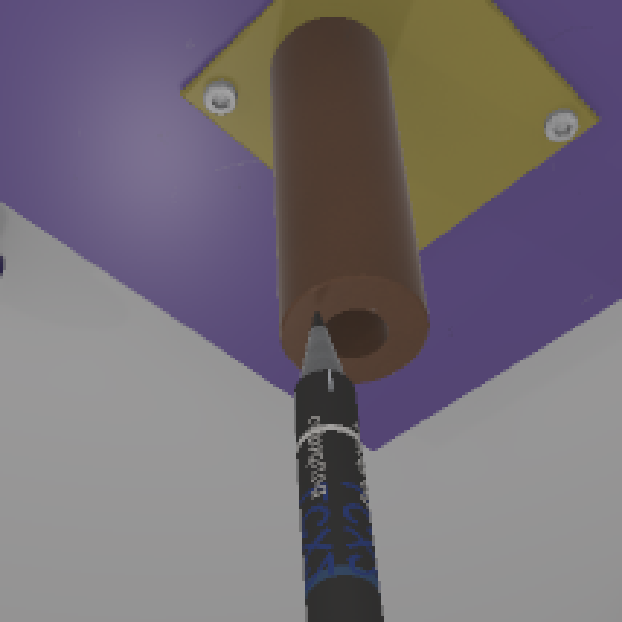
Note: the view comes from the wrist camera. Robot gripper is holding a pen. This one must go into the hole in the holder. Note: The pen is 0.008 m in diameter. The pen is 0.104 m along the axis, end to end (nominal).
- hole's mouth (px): (354, 334)
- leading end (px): (316, 313)
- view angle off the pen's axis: 36°
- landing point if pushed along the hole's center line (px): (316, 307)
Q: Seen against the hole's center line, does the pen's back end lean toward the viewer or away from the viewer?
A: toward
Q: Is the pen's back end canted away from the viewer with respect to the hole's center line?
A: no
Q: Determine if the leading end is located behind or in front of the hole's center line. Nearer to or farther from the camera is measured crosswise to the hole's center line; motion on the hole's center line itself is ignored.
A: in front
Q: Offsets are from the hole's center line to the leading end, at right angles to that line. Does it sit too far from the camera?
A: No.
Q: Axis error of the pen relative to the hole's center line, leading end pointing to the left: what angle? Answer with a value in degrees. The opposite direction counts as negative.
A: 1
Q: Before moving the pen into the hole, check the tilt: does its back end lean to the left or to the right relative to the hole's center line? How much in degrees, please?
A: 1° right
